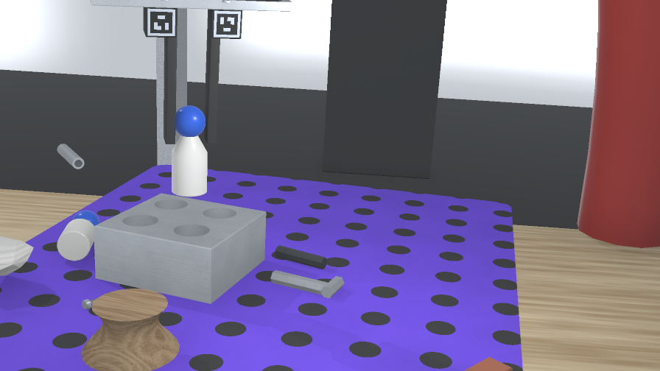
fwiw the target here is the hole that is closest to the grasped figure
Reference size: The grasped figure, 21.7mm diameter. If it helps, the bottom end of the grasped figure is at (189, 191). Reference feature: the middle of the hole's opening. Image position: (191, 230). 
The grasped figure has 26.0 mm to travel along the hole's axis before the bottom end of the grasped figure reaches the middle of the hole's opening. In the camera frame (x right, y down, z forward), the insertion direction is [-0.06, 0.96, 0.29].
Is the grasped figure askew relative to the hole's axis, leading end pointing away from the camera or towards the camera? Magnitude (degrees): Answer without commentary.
0.0°

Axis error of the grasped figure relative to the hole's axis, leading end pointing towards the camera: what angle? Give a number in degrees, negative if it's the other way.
0.0

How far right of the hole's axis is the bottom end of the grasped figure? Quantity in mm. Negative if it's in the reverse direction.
-1.5

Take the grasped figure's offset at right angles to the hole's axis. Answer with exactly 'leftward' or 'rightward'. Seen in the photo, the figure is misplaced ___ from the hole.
leftward
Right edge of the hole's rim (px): (209, 230)
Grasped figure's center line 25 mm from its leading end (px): (189, 152)
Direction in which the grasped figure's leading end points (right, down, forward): [-0.06, 0.96, 0.29]
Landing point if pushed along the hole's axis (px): (189, 230)
